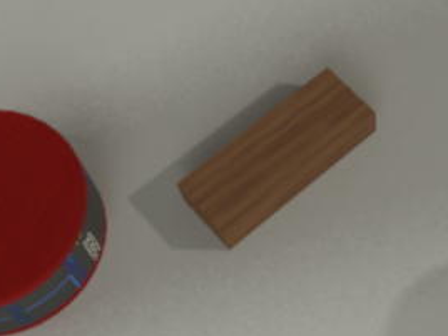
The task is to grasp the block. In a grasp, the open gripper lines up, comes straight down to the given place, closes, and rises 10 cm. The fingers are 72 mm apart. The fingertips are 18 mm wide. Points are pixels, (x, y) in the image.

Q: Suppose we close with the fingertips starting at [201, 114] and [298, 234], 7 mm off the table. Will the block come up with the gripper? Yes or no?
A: Yes
